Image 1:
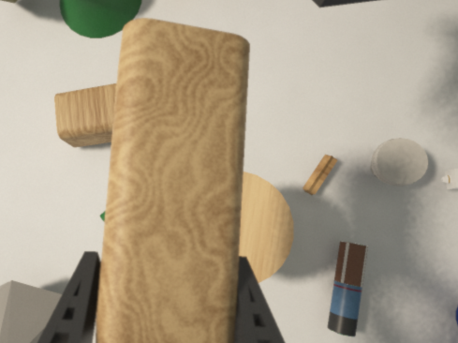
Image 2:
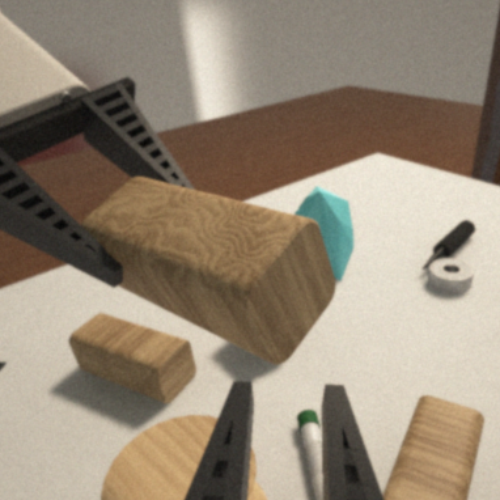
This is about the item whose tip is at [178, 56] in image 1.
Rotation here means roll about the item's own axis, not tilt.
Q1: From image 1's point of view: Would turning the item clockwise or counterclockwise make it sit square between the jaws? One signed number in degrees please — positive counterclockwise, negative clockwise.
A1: 12
